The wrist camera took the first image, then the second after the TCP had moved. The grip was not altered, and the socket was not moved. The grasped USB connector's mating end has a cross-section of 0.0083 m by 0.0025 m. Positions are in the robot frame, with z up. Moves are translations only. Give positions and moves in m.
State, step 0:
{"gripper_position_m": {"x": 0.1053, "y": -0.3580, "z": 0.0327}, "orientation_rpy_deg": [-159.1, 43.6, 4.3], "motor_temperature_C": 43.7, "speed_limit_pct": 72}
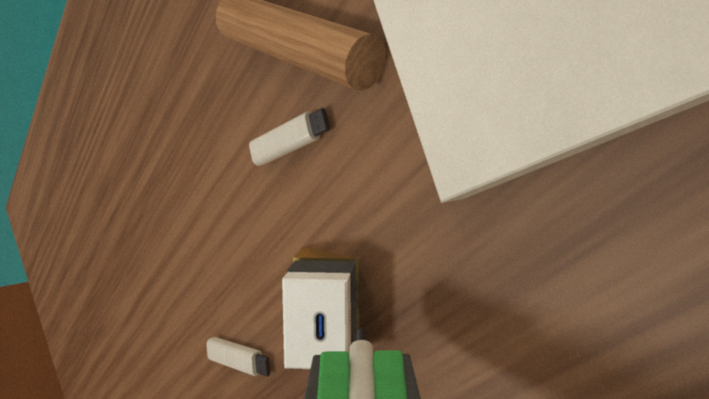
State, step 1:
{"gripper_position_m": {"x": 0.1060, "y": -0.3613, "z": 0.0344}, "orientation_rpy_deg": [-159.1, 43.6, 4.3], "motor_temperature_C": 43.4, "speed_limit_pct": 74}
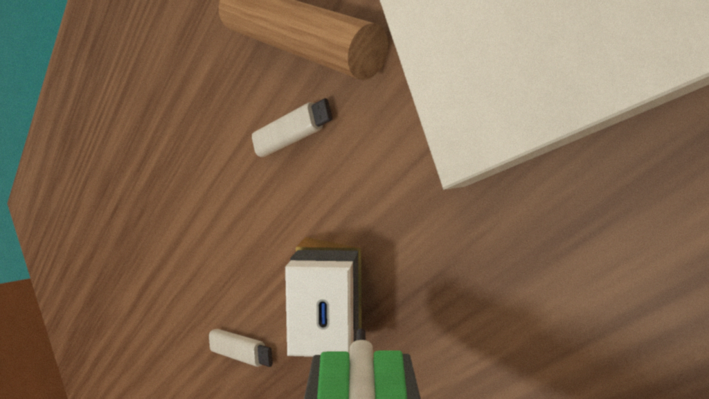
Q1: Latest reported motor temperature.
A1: 43.4 C

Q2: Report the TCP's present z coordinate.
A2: 0.0344

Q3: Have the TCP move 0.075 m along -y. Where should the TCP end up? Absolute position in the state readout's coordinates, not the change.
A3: {"x": 0.1060, "y": -0.4363, "z": 0.0344}

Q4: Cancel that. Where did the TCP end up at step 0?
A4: {"x": 0.1053, "y": -0.3580, "z": 0.0327}
